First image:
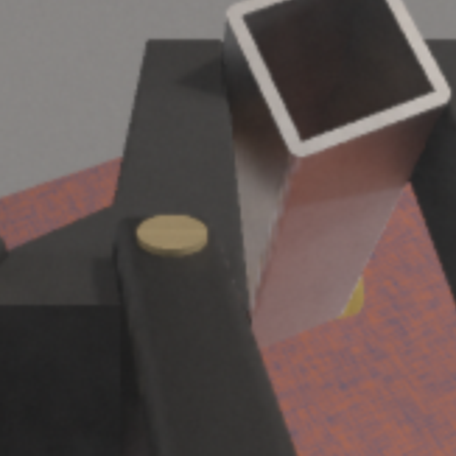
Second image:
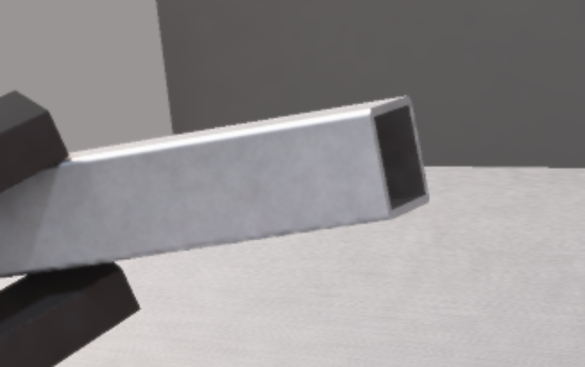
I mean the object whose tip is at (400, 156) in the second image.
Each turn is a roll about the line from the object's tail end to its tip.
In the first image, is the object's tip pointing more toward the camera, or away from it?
Away
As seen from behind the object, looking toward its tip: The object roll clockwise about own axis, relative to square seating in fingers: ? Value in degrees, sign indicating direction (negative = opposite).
-21.9
